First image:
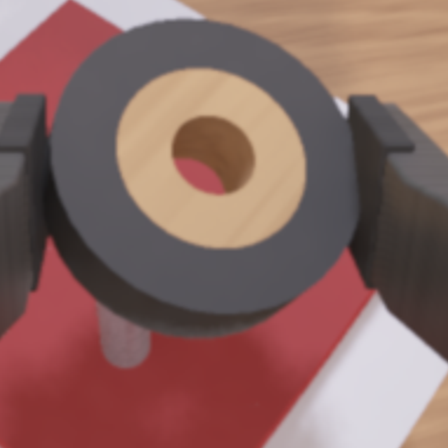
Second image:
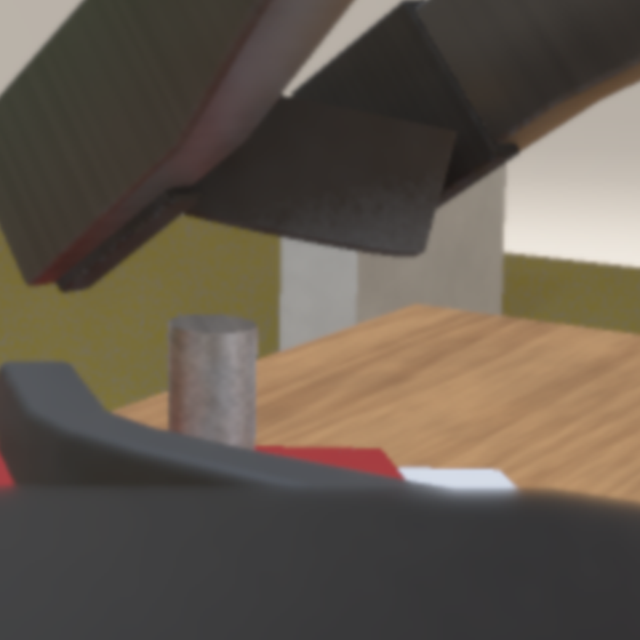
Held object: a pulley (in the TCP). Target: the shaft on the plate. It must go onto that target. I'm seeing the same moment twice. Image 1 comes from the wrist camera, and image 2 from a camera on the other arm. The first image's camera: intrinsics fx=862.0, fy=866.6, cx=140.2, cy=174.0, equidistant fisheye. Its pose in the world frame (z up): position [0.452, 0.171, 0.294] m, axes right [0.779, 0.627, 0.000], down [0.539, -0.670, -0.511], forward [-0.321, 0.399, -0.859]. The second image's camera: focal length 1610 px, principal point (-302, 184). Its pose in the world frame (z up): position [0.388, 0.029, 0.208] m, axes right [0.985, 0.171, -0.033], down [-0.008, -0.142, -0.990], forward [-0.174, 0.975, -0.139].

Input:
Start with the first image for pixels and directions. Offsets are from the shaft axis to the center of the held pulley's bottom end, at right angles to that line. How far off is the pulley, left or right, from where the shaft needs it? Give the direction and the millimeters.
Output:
9.9 mm right
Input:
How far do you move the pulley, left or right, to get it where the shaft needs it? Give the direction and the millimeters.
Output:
9.9 mm left
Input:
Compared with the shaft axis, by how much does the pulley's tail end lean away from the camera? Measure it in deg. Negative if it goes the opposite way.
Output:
-6
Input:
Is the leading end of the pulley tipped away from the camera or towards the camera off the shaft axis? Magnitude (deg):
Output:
6° away
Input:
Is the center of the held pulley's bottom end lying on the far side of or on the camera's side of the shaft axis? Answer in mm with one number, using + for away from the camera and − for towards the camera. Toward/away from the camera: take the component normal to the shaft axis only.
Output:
9.5
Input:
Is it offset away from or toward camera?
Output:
Away
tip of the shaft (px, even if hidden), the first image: (122, 277)
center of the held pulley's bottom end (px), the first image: (187, 194)
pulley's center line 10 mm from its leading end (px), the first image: (204, 168)
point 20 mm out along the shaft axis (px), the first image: (120, 219)
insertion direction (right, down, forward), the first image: [0.00, 0.51, 0.86]
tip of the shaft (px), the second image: (212, 323)
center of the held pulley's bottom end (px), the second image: (217, 208)
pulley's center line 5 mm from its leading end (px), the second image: (227, 168)
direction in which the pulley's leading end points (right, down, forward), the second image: [-0.20, 0.97, 0.12]
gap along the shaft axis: 11.0 mm
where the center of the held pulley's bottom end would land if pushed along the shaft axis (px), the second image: (216, 298)
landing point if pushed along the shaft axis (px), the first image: (184, 227)
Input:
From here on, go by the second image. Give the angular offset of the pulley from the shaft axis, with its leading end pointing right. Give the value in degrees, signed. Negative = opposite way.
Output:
-13
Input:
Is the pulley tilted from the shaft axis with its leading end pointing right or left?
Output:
left
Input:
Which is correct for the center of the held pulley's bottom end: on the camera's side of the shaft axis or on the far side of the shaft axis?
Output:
far side
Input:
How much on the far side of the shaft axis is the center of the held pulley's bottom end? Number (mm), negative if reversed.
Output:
13.7
